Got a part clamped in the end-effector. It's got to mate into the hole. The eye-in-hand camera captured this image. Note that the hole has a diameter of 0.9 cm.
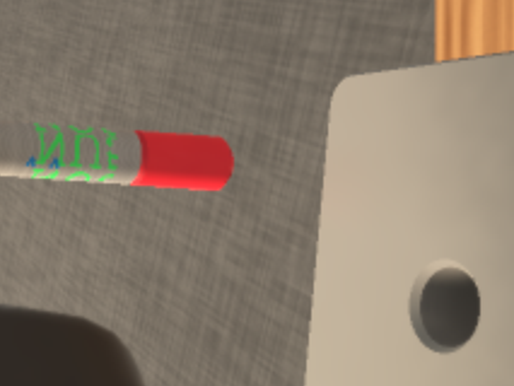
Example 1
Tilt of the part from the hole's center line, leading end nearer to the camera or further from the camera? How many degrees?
0°
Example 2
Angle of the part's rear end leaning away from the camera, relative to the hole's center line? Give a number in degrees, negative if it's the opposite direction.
0
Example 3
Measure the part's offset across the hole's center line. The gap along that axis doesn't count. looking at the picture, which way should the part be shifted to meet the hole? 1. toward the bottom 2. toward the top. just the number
1
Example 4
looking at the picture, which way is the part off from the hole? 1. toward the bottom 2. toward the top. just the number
2
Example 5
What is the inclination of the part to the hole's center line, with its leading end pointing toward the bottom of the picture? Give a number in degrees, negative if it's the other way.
-4
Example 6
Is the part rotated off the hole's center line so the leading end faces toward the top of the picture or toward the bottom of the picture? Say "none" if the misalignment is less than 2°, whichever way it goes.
Up
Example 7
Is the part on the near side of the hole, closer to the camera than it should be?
No
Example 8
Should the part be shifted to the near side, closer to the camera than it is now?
Yes
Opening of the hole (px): (443, 306)
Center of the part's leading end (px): (222, 163)
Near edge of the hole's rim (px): (474, 312)
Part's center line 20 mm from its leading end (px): (91, 154)
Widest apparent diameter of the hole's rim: 80 px
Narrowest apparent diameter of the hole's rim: 61 px
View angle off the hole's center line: 51°
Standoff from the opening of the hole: 4 mm
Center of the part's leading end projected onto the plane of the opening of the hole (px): (245, 167)
